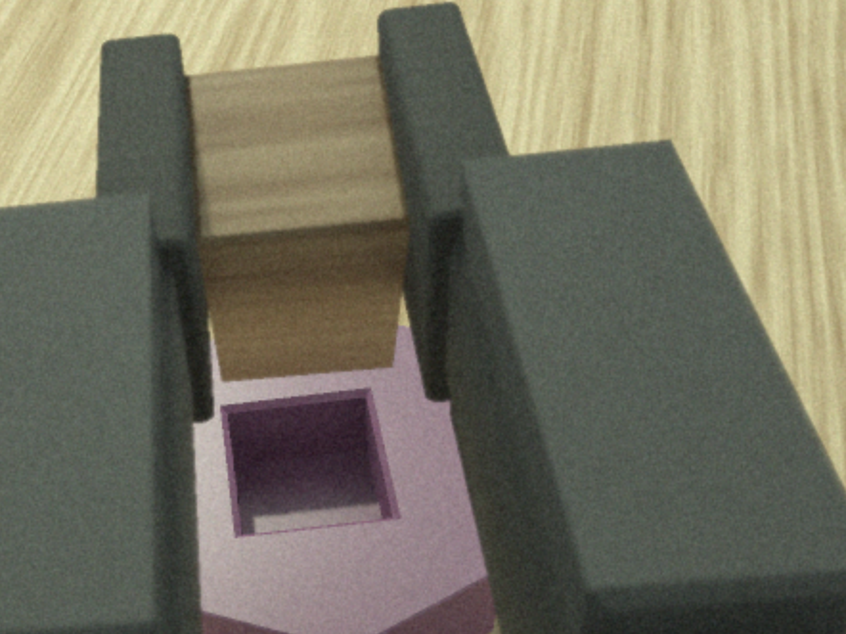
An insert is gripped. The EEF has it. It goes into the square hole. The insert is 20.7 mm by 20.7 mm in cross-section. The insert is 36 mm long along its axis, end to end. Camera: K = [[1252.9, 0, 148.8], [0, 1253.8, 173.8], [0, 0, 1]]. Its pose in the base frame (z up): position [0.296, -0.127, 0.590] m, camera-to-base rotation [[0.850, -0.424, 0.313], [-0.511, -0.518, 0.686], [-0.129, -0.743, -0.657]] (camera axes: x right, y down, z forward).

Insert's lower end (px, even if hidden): [297, 300]
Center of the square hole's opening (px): [305, 459]
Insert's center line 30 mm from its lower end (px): [293, 176]
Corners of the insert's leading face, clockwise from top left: [214, 239], [365, 225], [387, 365], [226, 379]
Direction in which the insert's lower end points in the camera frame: [0.12, 0.52, 0.85]
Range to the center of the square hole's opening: 19.5 cm
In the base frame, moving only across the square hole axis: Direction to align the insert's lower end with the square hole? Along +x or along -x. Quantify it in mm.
+x, 2.3 mm
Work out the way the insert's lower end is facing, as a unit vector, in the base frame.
[0.14, 0.25, -0.96]
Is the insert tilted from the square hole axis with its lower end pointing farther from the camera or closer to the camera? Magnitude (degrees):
Farther, 17°
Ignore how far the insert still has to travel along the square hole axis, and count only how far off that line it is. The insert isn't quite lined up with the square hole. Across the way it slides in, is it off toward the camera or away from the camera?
toward
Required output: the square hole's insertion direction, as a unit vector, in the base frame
[0.00, 0.00, -1.00]
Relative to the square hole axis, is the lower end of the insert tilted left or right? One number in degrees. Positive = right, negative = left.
-1
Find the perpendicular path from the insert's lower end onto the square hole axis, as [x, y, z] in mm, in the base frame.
[2.3, 4.6, 0.0]
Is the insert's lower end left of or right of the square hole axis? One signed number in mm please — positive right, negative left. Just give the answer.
0.6
